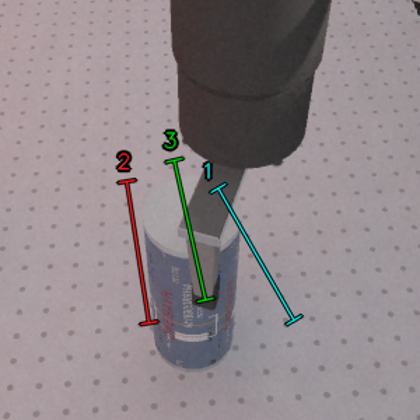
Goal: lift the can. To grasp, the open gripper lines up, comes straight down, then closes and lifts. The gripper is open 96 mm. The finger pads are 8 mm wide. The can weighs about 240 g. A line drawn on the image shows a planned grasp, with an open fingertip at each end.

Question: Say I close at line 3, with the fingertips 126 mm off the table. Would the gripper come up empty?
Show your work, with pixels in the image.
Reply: Open fingertips: (174, 160) and (205, 300)
Way in: clear.
The fingers overlap it by 8 mm from their tips.
Width at the pads: 52 mm
Once gripped, the pads press on it head-on.
Weight: about 240 g
Center of mass: (192, 281), 2 mm horizontally from the middle of where it's gripped
The pads can hold that.
Answer: No
